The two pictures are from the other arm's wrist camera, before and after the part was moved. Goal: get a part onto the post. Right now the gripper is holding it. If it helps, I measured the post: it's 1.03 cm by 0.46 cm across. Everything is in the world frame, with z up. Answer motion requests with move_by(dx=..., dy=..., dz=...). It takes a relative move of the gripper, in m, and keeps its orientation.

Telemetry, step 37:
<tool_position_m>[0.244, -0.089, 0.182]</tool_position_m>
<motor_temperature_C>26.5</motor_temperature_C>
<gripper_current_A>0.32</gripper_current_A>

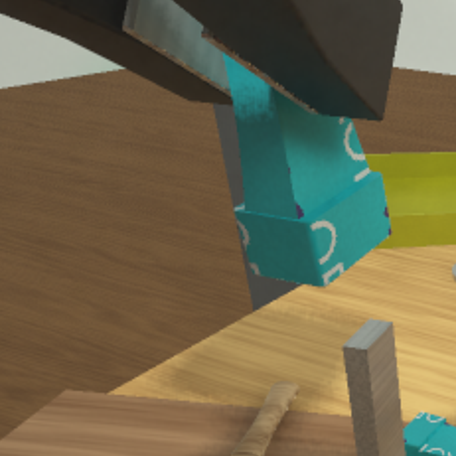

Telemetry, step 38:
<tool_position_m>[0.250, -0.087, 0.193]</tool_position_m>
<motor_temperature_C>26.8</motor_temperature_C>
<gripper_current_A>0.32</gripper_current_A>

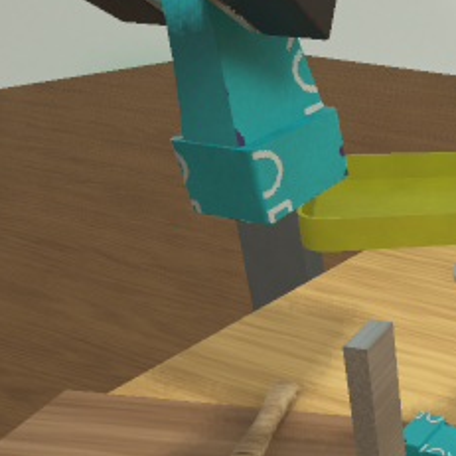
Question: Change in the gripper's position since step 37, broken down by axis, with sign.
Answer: [0.006, 0.002, 0.011]
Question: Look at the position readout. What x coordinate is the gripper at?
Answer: 0.250
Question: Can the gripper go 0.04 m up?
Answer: move_by(dx=0.000, dy=0.000, dz=0.040)
